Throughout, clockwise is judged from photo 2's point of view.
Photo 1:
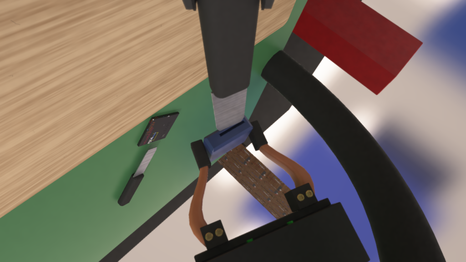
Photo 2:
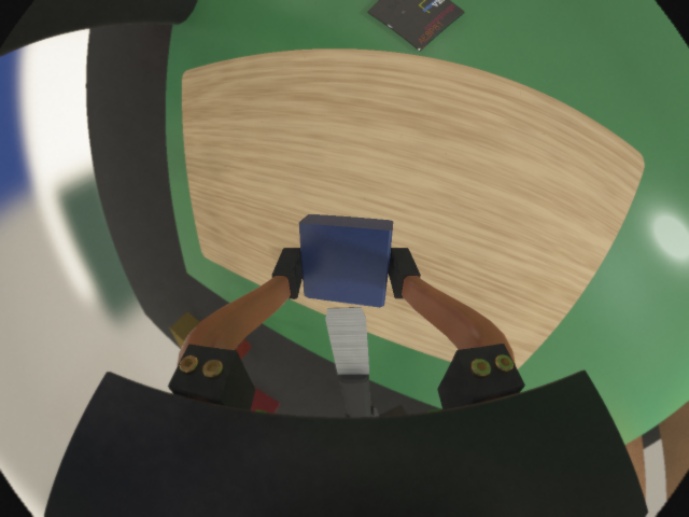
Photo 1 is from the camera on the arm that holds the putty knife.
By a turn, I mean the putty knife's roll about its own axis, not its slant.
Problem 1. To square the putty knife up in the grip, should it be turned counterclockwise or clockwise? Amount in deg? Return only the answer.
24.7° counterclockwise

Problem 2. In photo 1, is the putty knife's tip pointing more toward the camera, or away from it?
Away

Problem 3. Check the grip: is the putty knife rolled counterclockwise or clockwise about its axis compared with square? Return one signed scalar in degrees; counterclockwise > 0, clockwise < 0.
-24.7
